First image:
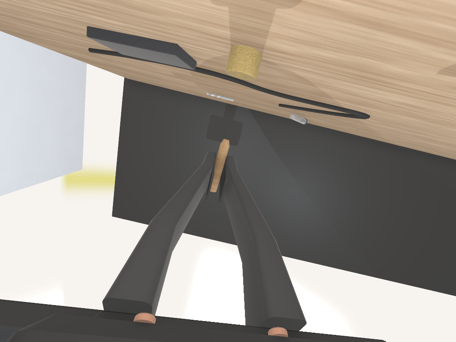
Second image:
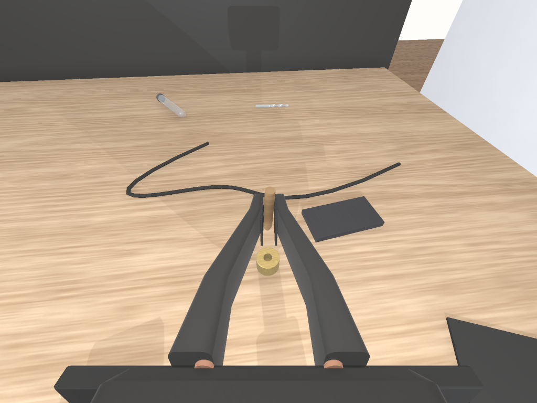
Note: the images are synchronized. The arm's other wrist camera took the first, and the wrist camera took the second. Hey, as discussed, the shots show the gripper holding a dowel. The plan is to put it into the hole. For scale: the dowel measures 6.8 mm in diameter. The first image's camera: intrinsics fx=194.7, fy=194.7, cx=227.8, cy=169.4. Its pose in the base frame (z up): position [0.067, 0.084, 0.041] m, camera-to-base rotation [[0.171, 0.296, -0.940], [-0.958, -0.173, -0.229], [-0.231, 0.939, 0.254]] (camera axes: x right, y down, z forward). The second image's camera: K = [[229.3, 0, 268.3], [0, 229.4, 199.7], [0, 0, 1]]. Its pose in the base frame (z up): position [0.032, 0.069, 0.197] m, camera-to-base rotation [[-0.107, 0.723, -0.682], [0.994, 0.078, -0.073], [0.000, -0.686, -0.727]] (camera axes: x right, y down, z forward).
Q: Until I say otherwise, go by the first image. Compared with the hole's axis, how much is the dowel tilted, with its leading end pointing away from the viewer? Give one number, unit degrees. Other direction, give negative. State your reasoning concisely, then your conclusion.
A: If it were straight, the dowel would be seen about 96° from end-on
It's seen about 96° from end-on
Its back end leans 96 - 96 = 0°
Answer: 0
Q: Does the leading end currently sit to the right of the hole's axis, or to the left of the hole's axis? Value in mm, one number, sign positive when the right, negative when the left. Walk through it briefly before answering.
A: Leading end at (226, 139), hole at (241, 76)
Gap along the axis ≈ 42.4 mm
Pushed straight in, it lands at (241, 76)
Its miss has a component of 0.3 px to the right
Scale that way ≈ 1.53 px/mm
Offset = 0.3 / 1.53 = 0.2 mm
Answer: 0.2
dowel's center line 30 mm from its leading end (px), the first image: (215, 178)
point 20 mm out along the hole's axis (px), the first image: (233, 107)
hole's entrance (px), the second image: (267, 257)
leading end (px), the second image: (267, 228)
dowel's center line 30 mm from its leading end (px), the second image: (269, 201)
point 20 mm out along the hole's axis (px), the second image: (267, 245)
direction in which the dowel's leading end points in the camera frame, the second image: [-0.05, 0.69, 0.72]
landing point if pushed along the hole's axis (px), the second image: (267, 257)
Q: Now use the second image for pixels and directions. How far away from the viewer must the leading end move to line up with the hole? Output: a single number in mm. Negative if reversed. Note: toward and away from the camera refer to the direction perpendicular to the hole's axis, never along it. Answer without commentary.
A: -0.4
